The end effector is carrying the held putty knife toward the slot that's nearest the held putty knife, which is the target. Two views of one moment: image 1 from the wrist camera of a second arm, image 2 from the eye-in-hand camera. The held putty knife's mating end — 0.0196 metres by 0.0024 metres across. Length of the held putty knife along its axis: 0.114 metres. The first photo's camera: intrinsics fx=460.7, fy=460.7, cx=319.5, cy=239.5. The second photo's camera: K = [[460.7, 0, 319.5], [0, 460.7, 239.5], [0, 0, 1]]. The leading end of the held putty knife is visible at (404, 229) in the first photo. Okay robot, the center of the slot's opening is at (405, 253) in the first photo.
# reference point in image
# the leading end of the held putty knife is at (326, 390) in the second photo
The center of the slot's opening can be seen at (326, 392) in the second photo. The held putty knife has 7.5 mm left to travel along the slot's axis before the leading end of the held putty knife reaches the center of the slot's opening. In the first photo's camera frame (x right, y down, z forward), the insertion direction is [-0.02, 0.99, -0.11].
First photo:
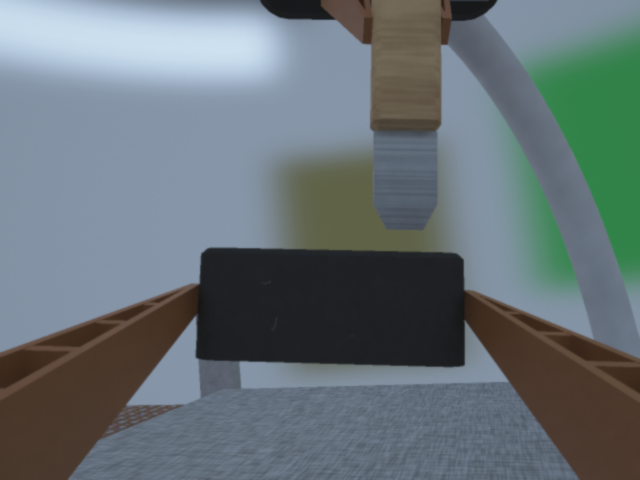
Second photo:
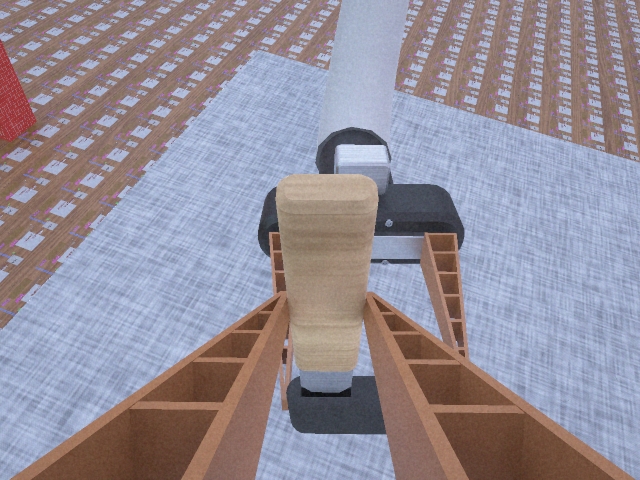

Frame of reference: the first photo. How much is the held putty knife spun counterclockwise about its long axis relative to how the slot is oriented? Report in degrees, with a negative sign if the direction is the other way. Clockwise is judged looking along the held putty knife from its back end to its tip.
0
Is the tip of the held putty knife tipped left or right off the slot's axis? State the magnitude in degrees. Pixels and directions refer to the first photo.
0°
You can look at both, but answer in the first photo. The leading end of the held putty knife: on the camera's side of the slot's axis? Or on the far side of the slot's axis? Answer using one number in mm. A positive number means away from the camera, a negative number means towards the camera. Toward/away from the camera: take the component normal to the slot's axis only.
2.3
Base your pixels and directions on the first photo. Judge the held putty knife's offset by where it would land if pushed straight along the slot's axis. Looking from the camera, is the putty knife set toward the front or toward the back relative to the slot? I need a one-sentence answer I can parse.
It is set toward the back.
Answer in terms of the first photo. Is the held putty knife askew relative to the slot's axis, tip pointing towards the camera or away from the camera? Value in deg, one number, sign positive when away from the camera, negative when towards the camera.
0
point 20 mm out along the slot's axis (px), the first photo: (406, 188)
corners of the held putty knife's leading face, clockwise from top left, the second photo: (312, 389), (339, 389), (339, 392), (312, 392)
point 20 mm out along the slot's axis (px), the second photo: (326, 372)
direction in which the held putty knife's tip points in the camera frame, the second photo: [0.01, 0.63, 0.78]
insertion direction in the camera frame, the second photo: [0.01, 0.63, 0.77]
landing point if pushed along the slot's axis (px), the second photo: (326, 397)
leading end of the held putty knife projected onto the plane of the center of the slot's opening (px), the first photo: (404, 253)
